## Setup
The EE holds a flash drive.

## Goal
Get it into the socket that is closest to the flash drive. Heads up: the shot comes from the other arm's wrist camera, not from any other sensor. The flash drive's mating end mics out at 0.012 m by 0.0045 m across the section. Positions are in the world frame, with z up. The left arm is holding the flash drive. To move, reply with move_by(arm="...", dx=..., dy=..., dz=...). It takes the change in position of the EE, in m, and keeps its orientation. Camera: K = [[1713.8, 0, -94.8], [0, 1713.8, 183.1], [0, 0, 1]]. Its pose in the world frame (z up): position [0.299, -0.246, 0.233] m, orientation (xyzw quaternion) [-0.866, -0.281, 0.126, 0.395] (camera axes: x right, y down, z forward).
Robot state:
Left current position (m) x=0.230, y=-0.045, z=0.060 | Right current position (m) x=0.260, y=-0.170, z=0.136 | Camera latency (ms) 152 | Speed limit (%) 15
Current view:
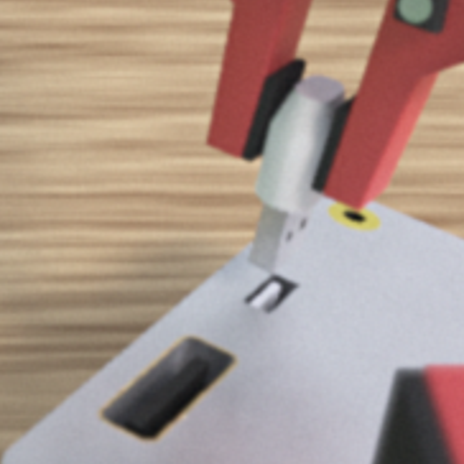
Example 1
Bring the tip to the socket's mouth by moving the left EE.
move_by(arm="left", dx=0.002, dy=-0.004, dz=-0.005)
